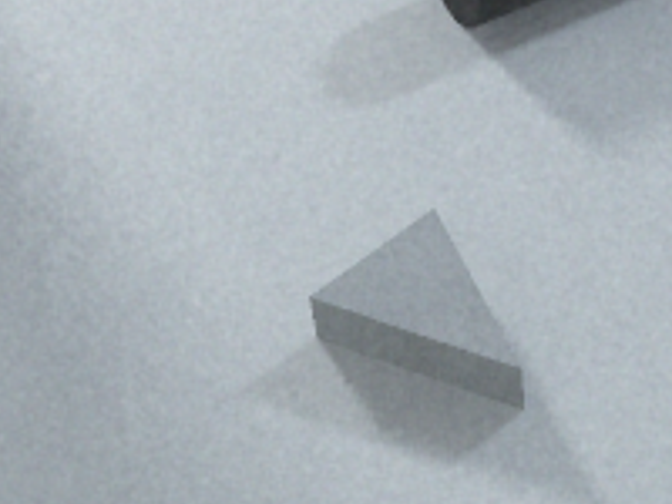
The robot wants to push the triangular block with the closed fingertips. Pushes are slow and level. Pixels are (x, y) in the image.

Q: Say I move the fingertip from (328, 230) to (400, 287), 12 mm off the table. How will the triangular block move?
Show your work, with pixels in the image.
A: In the image, it goes mostly right.
The center of mass is at (423, 310). Projected to the push's height, it's at (422, 305).
The push's line passes through the center of mass.
Pushing right, through the center of mass, slides it with almost no turn.
Answer: It slides along with almost no turn.
